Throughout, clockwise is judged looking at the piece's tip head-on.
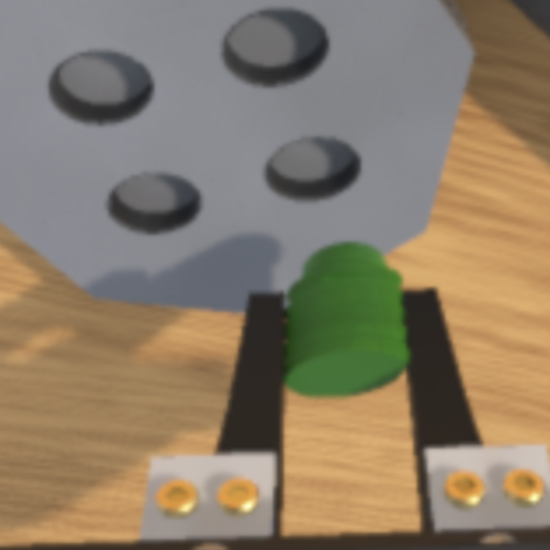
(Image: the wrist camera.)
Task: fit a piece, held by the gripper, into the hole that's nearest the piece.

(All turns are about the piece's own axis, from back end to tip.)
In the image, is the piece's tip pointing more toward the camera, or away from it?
away
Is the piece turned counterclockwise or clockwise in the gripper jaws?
clockwise
